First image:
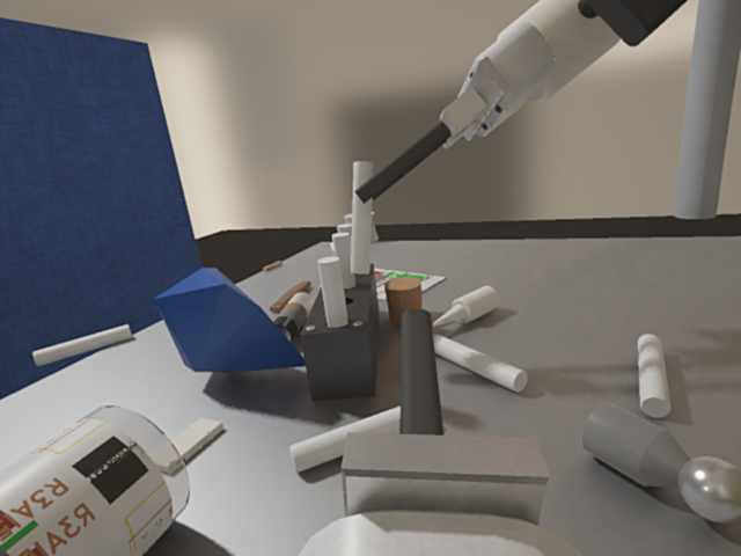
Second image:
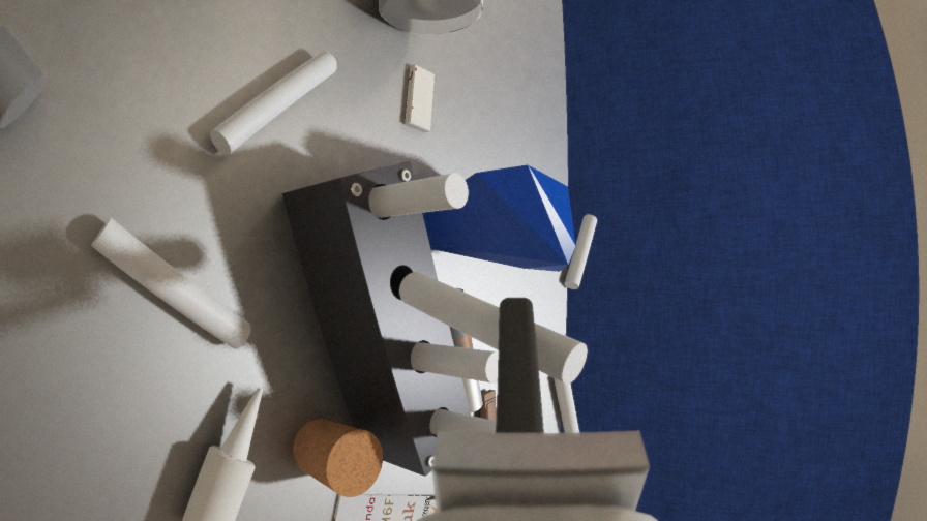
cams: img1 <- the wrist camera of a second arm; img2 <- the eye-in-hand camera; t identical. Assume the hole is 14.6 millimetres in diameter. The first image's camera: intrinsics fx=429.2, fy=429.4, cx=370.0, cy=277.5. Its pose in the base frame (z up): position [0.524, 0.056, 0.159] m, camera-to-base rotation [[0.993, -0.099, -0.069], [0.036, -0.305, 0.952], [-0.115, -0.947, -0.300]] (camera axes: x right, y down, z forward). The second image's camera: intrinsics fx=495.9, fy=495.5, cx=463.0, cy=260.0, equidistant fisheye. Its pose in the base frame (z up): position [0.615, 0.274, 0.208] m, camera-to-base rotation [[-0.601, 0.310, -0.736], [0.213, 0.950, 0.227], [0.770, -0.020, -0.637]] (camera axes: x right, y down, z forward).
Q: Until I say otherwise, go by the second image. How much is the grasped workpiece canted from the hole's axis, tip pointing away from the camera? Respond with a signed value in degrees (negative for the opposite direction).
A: 2

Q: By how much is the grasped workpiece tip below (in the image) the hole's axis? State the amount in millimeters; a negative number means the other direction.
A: 1.7

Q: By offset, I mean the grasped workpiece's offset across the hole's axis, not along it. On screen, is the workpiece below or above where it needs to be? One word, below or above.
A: below

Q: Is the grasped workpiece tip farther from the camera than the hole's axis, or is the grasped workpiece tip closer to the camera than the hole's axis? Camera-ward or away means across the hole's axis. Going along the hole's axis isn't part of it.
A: Closer

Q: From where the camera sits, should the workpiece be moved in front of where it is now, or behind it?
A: behind

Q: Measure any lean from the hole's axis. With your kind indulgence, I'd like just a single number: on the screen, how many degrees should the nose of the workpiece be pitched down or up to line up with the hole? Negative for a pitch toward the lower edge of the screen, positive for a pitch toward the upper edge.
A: -17°

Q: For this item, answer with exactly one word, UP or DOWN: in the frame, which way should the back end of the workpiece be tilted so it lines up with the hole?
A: UP
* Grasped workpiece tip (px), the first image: (360, 273)
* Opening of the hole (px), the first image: (343, 301)
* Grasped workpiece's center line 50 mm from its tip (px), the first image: (362, 195)
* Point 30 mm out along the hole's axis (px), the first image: (337, 258)
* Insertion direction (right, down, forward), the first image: [0.12, 0.95, 0.30]
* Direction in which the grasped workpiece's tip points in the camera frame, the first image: [-0.03, 1.00, 0.05]
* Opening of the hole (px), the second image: (403, 282)
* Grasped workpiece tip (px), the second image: (411, 287)
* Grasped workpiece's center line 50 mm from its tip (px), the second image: (519, 338)
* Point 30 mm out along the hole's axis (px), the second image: (459, 283)
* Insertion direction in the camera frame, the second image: [-0.77, 0.02, 0.64]
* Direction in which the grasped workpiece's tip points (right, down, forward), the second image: [-0.71, -0.27, 0.65]
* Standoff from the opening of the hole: 19.4 mm
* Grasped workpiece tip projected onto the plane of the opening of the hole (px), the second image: (376, 286)
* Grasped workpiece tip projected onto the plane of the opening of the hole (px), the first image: (363, 301)
